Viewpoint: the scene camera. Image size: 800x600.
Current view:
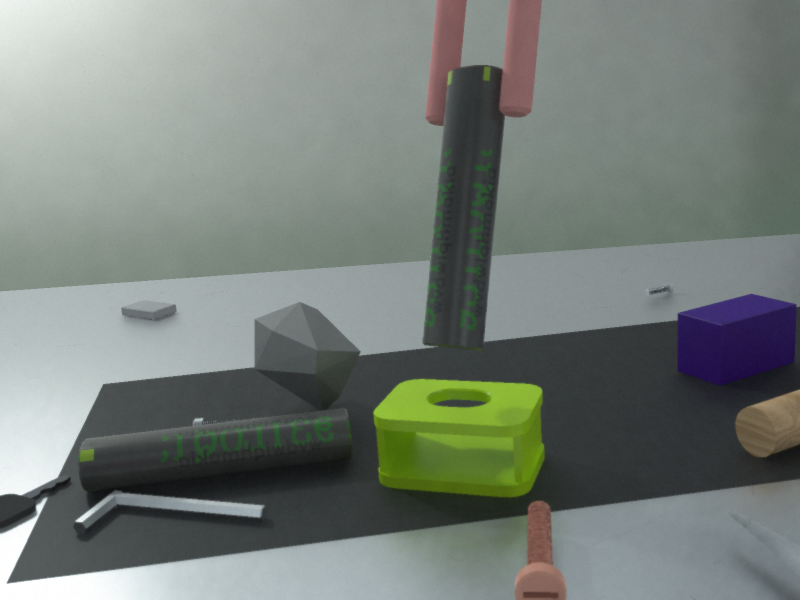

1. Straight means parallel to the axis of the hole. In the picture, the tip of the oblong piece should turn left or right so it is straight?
right

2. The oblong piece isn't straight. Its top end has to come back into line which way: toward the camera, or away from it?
toward

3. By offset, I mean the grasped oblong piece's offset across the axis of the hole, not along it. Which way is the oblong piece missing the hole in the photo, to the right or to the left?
It's missing it to the left.

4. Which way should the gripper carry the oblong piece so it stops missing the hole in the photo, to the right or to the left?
It should carry it to the right.

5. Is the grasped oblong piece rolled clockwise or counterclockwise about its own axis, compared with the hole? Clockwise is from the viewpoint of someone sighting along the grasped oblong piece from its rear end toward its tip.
Clockwise

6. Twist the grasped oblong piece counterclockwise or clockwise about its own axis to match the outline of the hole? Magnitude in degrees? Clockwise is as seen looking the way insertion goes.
24.0 degrees counterclockwise

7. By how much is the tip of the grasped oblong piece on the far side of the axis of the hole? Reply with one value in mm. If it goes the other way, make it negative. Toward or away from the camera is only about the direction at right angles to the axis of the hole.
-2.6

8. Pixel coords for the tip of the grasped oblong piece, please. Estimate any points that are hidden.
(452, 347)

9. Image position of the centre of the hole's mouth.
(459, 397)

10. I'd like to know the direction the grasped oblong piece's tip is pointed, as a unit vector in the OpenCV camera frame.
[-0.10, 0.99, -0.05]

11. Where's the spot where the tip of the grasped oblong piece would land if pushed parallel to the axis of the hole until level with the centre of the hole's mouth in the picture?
(455, 400)

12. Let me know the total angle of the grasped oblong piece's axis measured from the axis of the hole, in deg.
20.6
